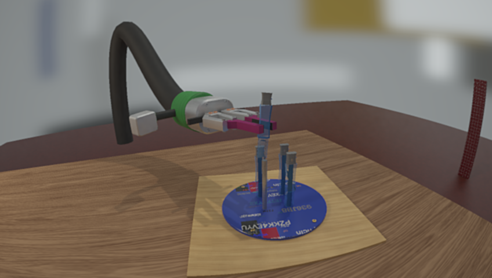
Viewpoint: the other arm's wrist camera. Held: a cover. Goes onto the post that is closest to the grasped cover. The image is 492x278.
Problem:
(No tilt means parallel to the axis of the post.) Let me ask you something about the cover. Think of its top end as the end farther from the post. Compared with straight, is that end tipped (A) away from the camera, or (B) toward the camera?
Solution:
A
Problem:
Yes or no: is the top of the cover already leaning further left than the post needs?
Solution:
no
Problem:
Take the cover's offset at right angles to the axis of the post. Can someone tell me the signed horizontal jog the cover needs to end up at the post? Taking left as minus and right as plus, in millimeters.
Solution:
+3 mm
